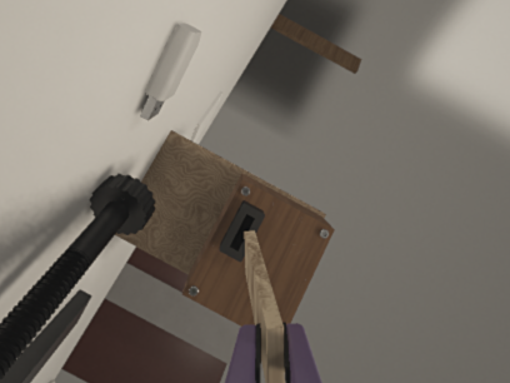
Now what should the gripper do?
Swing the held slat's tail end 4° left and 7° to the near side, pivoting on its tip. Twist it 30° clockwise, as seen from its tail end. Shift the held slat 3.6 mm left and 0.6 mm to the near side. Then push it straight in.
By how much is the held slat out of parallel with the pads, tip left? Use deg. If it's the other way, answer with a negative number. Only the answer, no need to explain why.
+9
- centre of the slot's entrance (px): (242, 232)
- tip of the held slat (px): (250, 251)
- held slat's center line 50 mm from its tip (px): (264, 313)
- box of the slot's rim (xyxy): [229, 213, 255, 251]
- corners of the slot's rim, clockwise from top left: (246, 213), (255, 218), (238, 251), (229, 246)
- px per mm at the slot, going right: 1.6
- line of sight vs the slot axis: 16°
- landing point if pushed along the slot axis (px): (248, 232)
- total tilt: 8°
